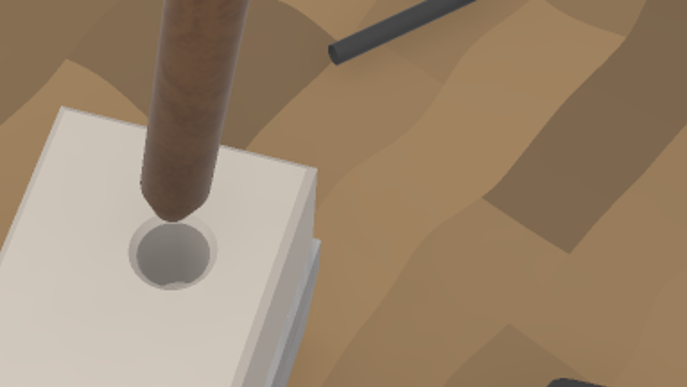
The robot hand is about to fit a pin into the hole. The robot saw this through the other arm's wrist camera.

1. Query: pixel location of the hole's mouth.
(172, 250)
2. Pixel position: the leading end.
(171, 205)
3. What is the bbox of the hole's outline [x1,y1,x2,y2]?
[136, 218, 209, 283]
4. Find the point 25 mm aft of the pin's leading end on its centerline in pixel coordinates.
(197, 52)
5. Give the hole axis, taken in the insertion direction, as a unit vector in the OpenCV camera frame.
[0.09, 0.37, 0.93]
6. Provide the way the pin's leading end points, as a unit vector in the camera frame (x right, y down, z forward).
[-0.04, 0.35, 0.94]
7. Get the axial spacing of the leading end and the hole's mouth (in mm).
2 mm
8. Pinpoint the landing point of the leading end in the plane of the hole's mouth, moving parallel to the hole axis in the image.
(172, 218)
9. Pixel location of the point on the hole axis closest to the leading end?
(171, 238)
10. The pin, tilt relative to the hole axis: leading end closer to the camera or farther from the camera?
farther
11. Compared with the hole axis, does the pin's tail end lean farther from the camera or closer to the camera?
closer
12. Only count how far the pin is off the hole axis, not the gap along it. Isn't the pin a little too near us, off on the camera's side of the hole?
No
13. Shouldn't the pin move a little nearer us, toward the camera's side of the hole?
Yes
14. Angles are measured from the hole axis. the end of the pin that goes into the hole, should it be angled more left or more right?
right
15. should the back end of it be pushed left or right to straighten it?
left
